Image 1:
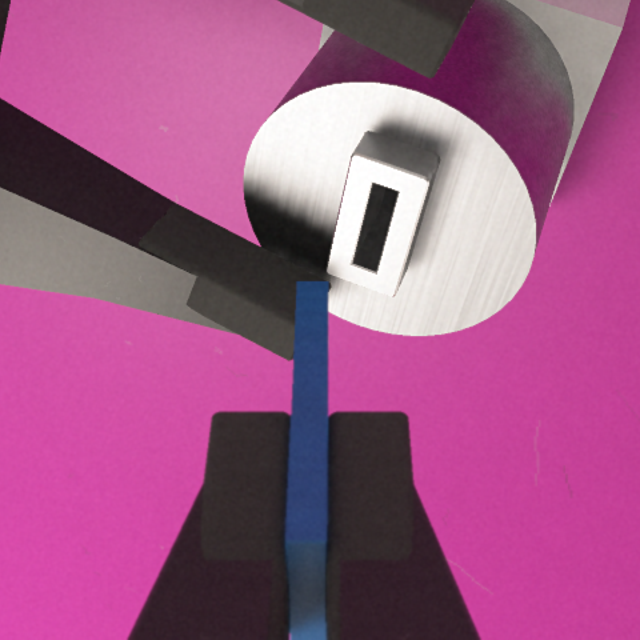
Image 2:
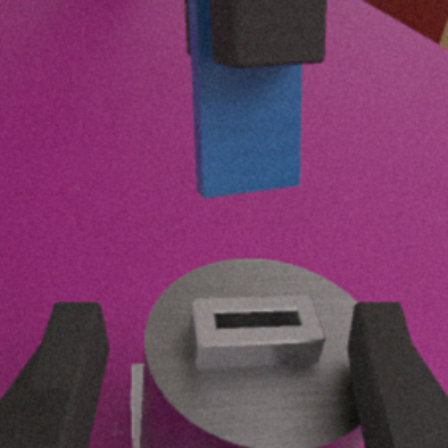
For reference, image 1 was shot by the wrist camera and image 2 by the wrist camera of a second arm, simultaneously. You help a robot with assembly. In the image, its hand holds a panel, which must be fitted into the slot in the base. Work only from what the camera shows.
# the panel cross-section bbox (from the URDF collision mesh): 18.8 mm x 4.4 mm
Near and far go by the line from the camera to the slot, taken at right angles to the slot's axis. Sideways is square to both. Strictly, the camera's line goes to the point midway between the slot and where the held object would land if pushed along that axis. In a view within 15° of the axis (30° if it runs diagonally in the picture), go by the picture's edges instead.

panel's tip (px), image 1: (313, 330)
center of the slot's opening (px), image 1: (373, 229)
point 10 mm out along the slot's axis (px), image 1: (356, 263)
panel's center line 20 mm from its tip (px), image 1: (311, 431)
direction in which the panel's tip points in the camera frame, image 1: [0.00, -0.62, 0.78]
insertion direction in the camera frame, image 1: [0.33, -0.61, 0.72]
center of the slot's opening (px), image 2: (258, 318)
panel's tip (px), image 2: (248, 189)
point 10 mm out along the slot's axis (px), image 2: (265, 286)
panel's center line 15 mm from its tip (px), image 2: (248, 107)
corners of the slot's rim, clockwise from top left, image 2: (214, 312), (296, 309), (301, 324), (217, 328)
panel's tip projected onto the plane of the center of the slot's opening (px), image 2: (227, 319)
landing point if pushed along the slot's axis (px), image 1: (382, 199)
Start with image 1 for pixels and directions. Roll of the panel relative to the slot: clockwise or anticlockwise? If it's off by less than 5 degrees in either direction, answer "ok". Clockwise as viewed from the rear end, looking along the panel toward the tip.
anticlockwise
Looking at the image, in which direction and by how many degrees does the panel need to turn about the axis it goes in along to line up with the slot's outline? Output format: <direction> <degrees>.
clockwise 11
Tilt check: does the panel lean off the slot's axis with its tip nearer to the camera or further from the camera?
further
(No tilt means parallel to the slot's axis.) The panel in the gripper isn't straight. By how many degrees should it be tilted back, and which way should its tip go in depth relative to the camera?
8°, tip toward the camera
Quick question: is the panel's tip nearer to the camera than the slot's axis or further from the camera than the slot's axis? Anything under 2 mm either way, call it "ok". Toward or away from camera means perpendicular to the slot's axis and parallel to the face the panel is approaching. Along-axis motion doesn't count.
nearer
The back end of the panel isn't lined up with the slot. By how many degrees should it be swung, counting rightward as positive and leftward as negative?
-17°
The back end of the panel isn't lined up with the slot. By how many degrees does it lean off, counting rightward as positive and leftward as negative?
+17°
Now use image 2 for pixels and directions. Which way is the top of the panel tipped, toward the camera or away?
away
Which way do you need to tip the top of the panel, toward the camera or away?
toward
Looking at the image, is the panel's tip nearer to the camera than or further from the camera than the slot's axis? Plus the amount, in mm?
nearer, 2 mm
